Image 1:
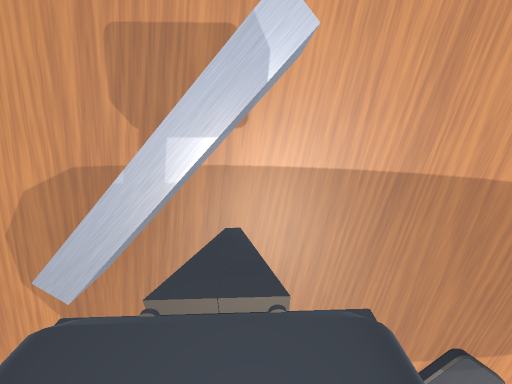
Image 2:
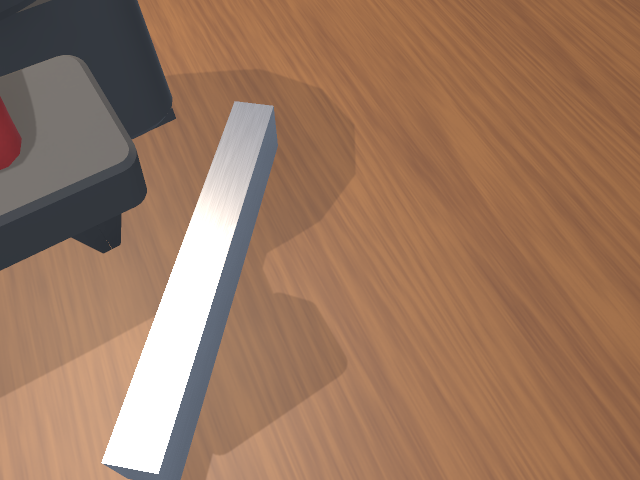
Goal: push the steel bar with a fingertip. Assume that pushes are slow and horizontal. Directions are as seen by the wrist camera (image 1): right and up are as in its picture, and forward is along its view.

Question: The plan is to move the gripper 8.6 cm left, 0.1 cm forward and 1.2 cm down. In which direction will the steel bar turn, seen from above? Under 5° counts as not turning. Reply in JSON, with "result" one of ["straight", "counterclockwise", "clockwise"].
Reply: {"result": "clockwise"}

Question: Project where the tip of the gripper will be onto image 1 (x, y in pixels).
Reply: (85, 251)

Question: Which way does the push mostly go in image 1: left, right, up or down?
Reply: left
